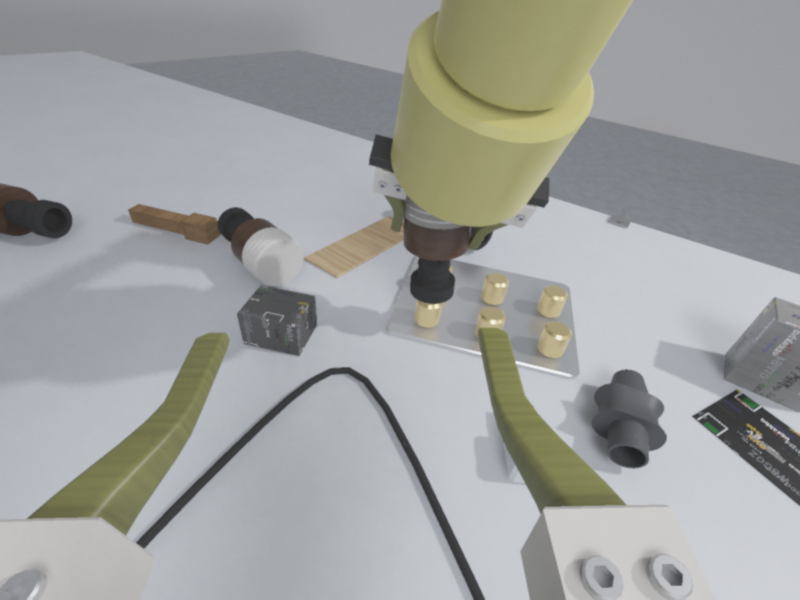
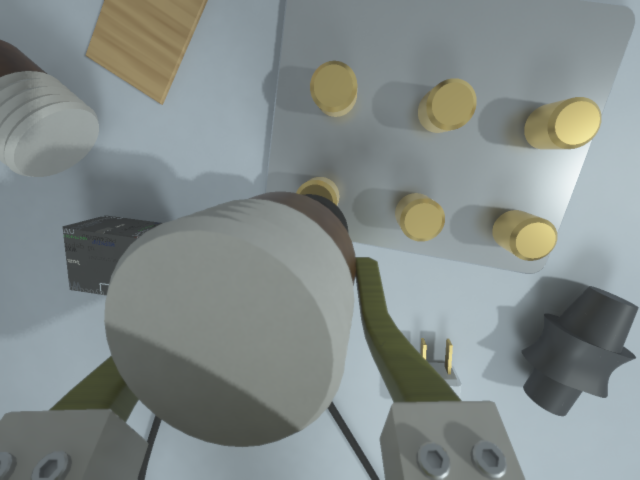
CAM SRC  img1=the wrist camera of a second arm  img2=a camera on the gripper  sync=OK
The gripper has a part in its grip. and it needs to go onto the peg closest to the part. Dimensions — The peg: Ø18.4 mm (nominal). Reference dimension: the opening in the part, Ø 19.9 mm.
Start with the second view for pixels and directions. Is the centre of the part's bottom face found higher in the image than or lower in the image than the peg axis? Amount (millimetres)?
9.4 mm lower

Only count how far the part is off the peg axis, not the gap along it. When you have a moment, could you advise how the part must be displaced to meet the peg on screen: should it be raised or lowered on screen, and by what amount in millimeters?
Raised, 9.4 mm

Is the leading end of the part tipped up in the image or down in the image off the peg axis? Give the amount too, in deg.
0°

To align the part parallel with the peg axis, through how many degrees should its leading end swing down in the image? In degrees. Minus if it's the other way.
0

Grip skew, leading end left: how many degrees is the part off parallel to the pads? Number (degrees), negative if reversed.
-11

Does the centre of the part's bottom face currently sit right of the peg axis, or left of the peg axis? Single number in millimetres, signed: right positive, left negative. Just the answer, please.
-0.2

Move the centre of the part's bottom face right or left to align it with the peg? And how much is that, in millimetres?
0.2 mm right

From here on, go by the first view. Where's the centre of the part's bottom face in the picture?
(431, 290)

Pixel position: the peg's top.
(429, 298)

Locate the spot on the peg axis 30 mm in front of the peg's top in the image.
(435, 263)

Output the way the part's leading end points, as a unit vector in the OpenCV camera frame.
[-0.03, 0.77, 0.63]

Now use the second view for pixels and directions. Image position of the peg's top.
(315, 202)

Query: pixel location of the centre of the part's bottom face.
(310, 232)

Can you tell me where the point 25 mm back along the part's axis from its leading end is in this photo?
(294, 251)

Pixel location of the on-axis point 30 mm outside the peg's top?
(304, 215)

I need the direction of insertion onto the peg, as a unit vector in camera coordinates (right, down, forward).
[0.11, -0.26, 0.96]

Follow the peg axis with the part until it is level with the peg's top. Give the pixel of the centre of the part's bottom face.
(314, 224)

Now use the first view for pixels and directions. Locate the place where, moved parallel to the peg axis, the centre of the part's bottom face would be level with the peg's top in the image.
(429, 307)
